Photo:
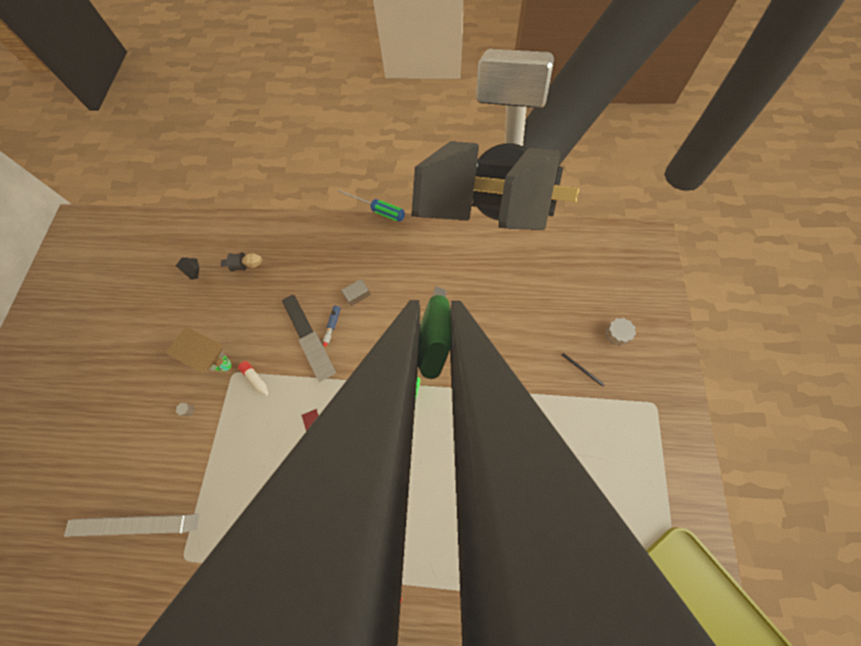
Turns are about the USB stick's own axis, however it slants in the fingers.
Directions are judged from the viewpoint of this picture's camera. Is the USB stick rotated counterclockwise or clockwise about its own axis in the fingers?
clockwise
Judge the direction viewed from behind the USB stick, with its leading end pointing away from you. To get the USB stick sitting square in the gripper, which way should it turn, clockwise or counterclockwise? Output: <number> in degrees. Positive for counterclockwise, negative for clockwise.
18
